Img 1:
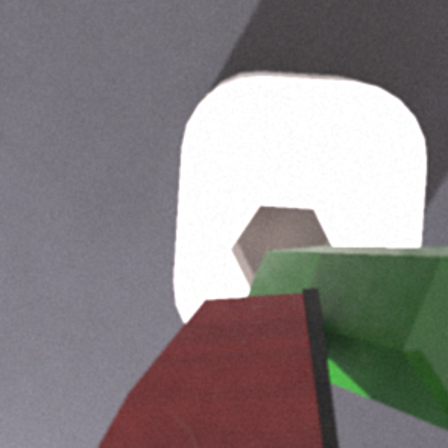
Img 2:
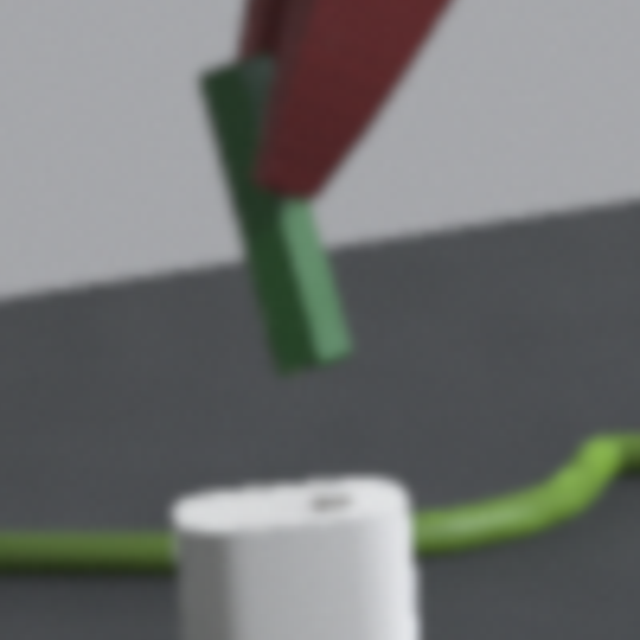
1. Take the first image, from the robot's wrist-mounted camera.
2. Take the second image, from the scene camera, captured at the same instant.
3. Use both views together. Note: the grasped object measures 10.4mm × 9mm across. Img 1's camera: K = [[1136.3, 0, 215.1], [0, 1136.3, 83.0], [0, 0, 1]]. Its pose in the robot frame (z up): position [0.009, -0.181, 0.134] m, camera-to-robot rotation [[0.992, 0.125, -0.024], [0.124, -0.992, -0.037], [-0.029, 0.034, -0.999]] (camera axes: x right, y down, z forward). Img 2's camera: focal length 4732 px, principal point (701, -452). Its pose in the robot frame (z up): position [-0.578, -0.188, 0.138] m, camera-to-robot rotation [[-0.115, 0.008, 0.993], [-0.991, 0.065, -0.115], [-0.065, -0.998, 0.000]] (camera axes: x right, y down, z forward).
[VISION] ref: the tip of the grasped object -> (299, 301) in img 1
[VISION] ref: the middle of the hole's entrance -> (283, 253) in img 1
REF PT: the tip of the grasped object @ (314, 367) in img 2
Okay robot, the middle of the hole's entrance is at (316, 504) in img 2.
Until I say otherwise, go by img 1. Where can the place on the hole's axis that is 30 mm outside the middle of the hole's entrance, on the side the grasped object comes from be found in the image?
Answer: (296, 328)
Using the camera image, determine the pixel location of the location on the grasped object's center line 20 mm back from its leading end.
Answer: (377, 316)
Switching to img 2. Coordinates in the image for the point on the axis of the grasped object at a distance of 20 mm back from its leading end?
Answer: (272, 212)
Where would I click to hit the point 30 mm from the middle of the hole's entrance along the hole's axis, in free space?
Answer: (300, 264)
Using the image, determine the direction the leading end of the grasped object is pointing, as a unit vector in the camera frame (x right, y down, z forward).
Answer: [0.28, 0.94, -0.17]
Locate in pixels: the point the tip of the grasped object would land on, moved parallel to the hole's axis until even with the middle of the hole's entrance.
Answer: (323, 502)
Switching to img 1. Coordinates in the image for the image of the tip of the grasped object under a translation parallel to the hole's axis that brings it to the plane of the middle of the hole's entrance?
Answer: (291, 263)
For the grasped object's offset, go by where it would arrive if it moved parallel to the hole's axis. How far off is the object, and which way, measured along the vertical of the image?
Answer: 1 mm toward the bottom
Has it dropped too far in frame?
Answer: Yes
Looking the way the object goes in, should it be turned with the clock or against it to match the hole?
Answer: With it
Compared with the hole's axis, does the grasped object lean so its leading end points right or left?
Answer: left
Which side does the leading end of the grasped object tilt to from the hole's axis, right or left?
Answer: left
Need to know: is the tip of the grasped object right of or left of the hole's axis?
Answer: right
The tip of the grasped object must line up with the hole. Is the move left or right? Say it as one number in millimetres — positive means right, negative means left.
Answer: -1
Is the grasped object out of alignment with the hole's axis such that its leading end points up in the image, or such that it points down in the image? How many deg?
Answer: 10 deg down
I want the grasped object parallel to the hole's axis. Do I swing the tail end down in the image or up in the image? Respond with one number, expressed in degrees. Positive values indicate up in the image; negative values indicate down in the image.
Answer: -10
